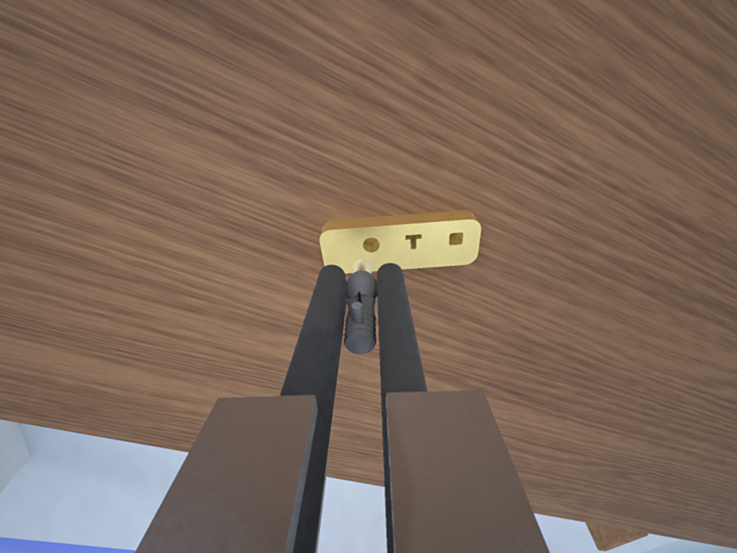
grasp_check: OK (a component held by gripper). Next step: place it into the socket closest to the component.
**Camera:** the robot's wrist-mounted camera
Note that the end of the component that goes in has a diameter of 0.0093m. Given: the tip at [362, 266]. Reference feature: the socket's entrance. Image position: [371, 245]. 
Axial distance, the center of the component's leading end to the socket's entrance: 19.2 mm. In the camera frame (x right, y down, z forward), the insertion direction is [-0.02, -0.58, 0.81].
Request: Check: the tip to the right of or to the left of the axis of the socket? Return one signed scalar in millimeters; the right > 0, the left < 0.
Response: -4.7
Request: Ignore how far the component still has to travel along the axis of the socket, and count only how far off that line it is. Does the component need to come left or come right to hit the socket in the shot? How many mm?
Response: Right, 4.7 mm
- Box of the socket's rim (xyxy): [362, 237, 379, 252]
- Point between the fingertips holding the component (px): [361, 284]
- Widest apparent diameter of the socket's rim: 17 px
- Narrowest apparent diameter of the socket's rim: 15 px
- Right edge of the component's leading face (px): [371, 266]
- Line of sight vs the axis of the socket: 29°
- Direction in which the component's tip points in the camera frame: [-0.02, -0.58, 0.81]
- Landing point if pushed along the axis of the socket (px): [362, 247]
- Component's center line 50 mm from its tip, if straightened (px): [360, 337]
